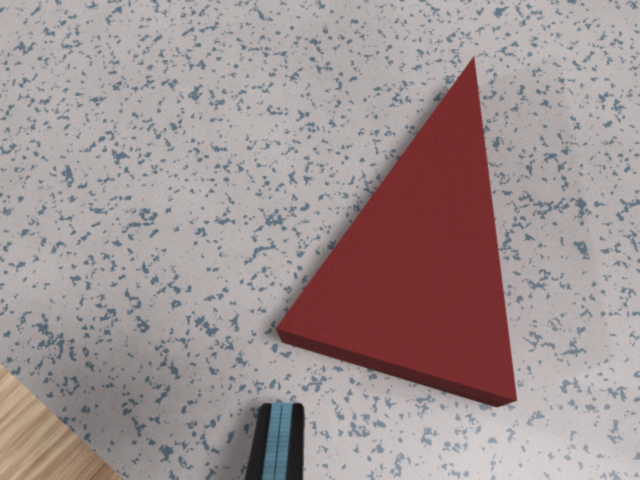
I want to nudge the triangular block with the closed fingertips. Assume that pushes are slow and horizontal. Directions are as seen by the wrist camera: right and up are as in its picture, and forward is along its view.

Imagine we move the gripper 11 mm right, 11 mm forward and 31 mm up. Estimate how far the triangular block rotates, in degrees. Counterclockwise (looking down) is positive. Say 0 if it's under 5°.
-15
